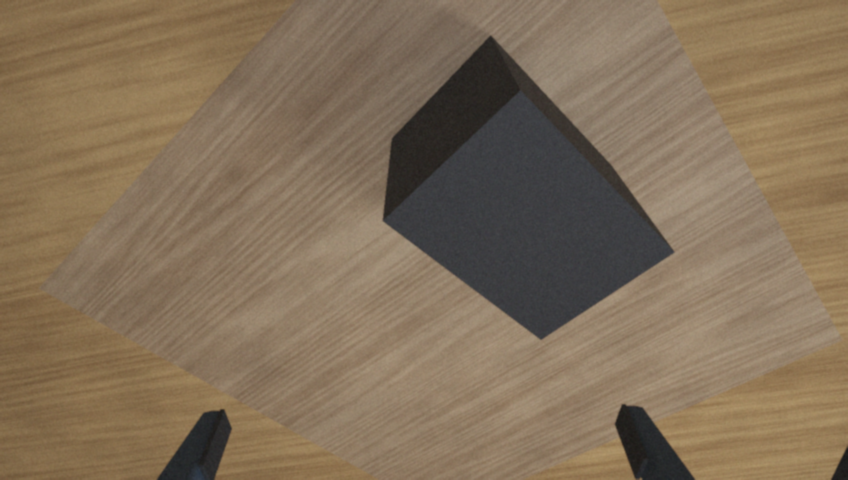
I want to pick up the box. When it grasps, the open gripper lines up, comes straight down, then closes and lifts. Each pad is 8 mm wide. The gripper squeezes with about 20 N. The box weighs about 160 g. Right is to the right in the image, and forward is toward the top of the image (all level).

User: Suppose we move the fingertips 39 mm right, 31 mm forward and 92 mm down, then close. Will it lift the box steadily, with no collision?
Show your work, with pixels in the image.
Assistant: Open fingertips: (395, 147) and (658, 144)
Their height above the table: 87 mm
Way in: clear.
Between the pads: nothing. They close 2 mm short of it.
Answer: No.

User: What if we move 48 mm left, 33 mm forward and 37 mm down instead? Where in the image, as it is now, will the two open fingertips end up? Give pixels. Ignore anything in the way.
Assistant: (67, 227) and (425, 224)

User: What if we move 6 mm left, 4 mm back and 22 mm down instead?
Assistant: (236, 362) and (569, 358)
